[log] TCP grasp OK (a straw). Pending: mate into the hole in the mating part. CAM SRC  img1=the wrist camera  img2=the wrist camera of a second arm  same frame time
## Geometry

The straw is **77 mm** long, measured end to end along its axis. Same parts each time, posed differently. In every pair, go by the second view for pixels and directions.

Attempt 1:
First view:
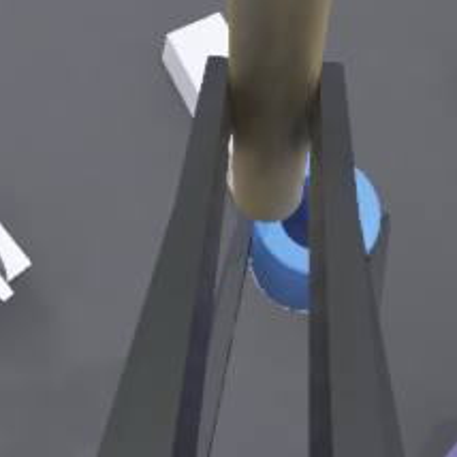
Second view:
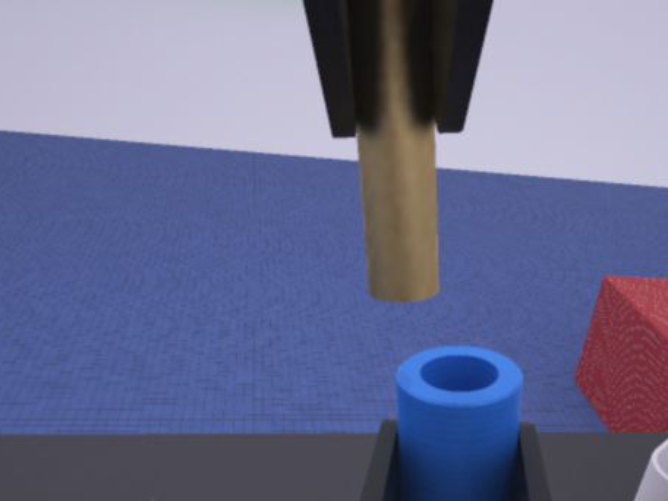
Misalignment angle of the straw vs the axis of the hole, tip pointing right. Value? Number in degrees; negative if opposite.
2
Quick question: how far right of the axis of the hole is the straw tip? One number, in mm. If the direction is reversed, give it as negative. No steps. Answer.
-9
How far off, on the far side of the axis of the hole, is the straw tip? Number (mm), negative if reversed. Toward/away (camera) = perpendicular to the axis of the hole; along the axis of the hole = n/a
-2
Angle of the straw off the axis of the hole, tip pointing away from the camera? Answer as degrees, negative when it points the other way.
-3
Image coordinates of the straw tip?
(403, 290)
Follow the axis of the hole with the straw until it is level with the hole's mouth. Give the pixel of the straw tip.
(405, 378)

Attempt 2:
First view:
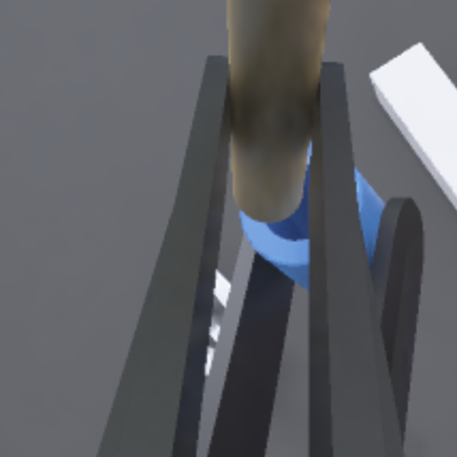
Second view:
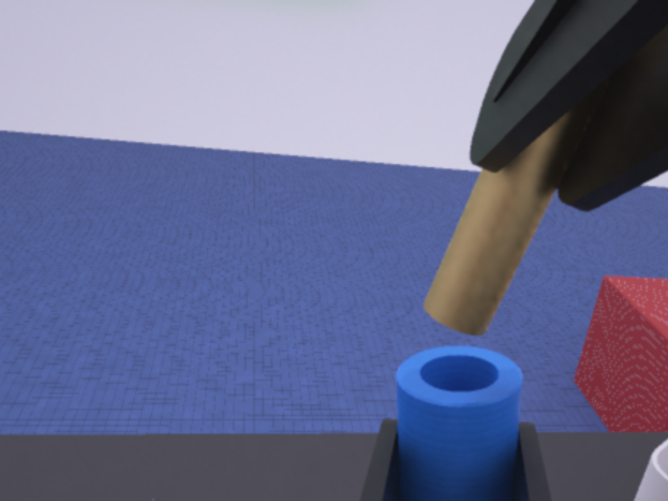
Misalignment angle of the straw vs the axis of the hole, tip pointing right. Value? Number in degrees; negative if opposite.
-22
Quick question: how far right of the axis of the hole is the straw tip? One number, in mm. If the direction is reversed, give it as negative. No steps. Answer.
-1
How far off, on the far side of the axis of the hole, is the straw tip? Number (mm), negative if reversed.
-2
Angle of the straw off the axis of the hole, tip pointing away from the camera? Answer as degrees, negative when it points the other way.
-3
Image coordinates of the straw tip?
(454, 317)
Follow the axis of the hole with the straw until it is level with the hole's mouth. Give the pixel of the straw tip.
(453, 377)

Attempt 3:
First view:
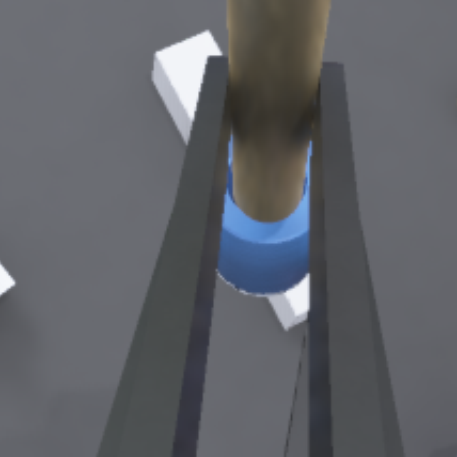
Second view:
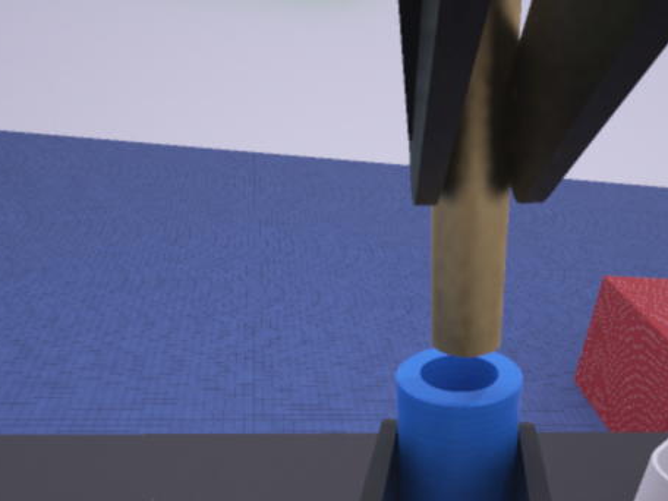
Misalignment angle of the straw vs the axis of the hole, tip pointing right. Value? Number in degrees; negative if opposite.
0
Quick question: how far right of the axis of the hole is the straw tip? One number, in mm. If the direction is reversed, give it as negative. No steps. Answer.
1
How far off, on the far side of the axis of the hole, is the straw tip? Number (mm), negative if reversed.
-4
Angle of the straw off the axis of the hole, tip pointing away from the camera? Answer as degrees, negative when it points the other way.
0
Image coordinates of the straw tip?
(465, 341)
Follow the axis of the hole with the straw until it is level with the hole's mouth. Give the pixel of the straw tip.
(464, 385)

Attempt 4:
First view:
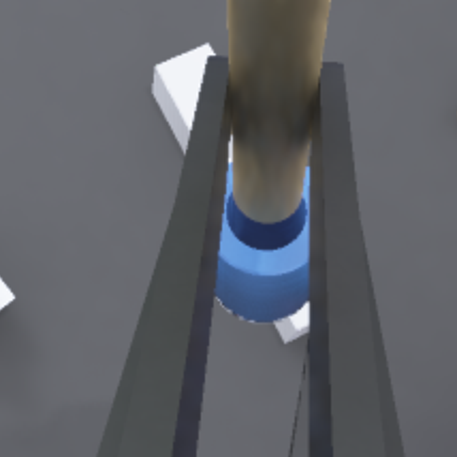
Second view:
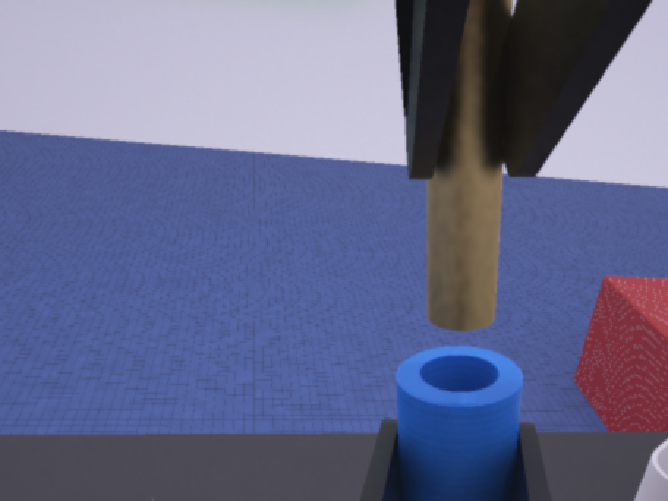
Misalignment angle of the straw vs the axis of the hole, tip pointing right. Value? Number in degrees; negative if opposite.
0
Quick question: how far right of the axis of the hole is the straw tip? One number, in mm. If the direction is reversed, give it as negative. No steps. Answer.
0
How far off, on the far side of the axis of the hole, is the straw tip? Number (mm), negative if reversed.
0
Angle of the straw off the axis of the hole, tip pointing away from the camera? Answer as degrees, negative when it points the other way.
0
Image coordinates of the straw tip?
(460, 316)
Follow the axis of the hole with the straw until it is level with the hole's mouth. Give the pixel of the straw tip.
(459, 372)

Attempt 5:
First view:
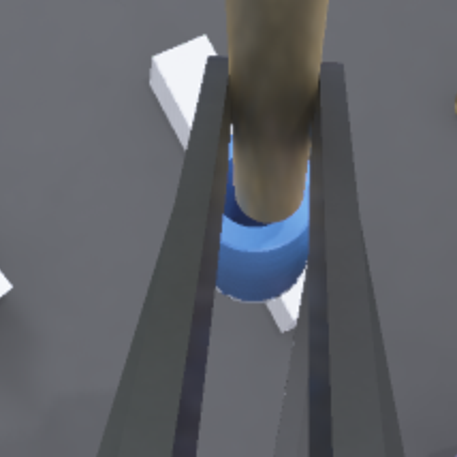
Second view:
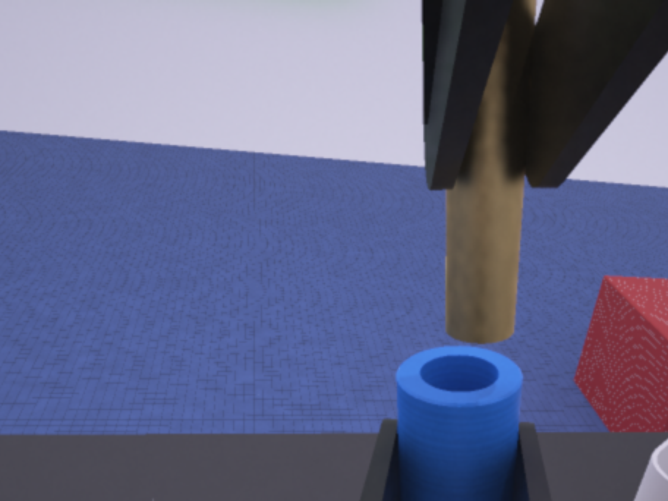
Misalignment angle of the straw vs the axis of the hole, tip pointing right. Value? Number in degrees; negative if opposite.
0
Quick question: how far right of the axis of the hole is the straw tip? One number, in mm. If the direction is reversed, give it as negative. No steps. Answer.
3
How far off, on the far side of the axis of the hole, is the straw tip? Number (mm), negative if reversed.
-3
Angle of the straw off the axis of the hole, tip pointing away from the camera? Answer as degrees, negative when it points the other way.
0
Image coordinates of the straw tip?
(479, 328)
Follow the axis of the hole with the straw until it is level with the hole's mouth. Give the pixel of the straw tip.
(477, 382)

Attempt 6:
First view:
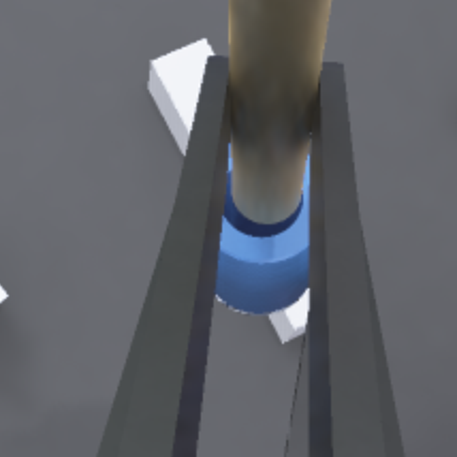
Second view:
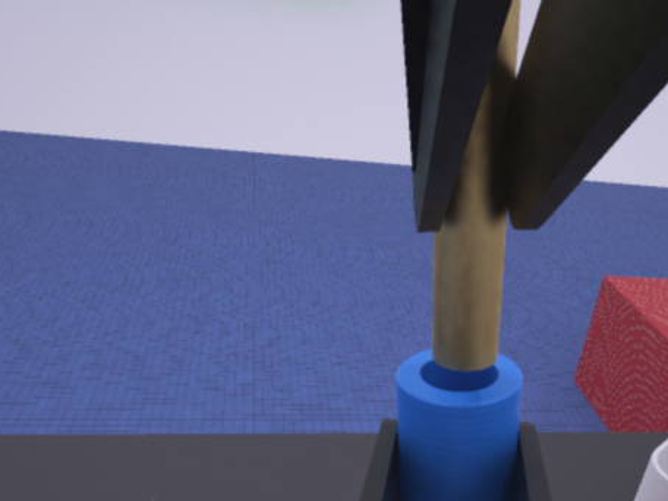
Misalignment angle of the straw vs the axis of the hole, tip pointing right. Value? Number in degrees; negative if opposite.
0
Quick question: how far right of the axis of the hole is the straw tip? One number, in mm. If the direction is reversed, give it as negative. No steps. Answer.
1
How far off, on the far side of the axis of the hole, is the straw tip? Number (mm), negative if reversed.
0
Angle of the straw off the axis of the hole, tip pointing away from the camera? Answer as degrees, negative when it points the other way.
0
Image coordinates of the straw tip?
(464, 355)
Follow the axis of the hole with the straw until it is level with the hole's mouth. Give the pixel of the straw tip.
(464, 372)
